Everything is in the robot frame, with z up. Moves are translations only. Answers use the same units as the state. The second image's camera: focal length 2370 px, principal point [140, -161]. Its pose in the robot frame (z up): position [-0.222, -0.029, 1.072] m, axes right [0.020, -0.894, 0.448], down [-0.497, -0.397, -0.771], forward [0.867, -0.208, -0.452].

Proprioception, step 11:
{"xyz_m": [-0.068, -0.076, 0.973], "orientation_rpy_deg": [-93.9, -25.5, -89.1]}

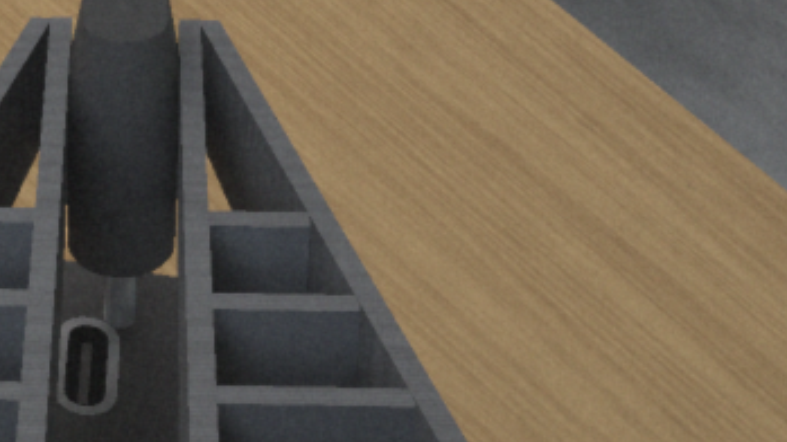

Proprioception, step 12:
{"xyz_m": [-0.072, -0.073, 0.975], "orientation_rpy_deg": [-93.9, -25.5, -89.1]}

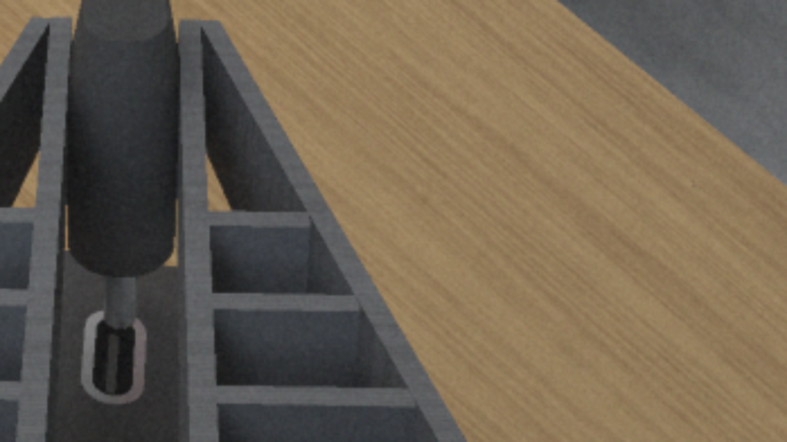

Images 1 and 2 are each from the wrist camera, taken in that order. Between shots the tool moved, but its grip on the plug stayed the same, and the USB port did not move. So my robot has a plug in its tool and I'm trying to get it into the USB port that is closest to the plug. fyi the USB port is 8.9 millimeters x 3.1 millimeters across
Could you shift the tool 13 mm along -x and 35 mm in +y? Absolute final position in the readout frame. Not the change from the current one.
[-0.085, -0.038, 0.975]
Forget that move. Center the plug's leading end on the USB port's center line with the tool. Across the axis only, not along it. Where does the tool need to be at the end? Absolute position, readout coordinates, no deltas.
[-0.076, -0.073, 0.975]
